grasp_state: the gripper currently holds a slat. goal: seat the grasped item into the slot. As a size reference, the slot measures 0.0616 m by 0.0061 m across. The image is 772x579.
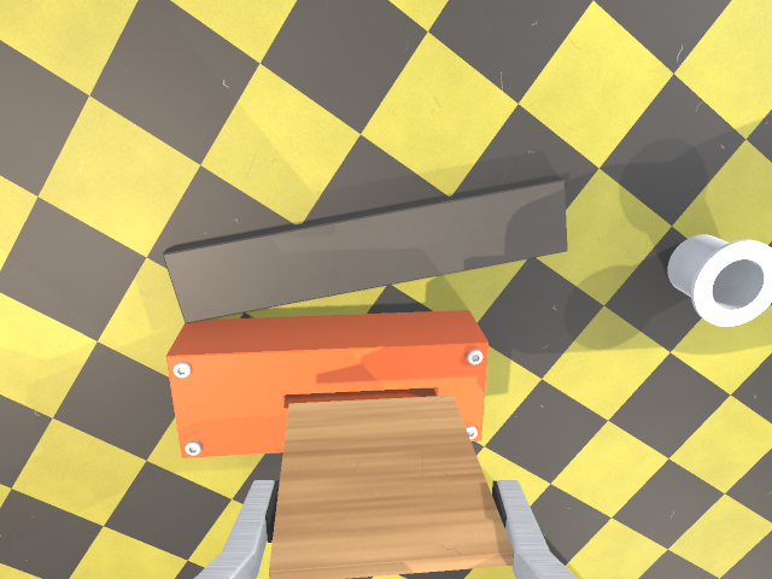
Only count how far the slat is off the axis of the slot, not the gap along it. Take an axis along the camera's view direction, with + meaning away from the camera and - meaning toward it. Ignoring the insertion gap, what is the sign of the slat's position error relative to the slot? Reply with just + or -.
-

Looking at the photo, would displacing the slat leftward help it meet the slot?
Yes
